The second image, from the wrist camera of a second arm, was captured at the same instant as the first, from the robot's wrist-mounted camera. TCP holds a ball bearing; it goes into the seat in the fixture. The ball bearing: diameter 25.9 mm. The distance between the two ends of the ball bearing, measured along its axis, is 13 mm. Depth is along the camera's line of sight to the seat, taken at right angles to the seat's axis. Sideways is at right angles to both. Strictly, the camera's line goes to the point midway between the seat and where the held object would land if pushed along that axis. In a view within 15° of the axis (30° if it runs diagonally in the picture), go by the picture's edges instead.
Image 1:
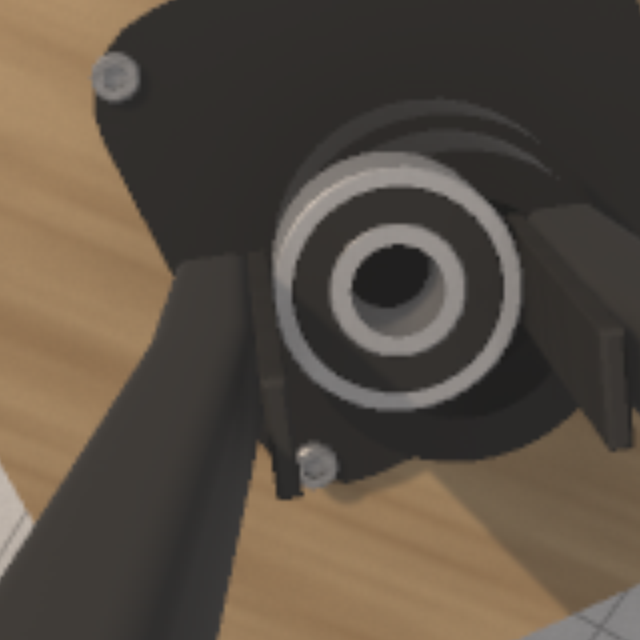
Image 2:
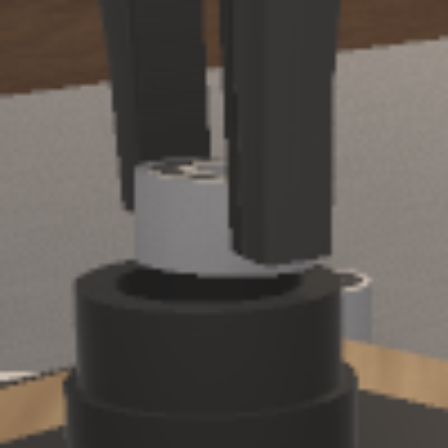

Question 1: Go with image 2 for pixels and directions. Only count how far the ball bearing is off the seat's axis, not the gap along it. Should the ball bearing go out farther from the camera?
No
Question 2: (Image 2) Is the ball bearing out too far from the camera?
Yes
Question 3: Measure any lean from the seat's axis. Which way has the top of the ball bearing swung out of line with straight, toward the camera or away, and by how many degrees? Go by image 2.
Away from the camera, 2°
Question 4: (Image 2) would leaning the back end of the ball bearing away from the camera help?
no
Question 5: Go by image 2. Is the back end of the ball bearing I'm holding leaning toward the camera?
No.
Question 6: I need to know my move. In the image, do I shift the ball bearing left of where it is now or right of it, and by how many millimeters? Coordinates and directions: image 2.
Left of it, 2 mm
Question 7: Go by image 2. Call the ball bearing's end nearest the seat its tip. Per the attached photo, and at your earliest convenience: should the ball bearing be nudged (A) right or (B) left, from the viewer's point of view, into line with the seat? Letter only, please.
B
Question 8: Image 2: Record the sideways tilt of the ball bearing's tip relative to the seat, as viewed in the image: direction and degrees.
Left, 2°
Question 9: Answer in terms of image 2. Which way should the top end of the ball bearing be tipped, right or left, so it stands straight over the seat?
It should be tipped left.
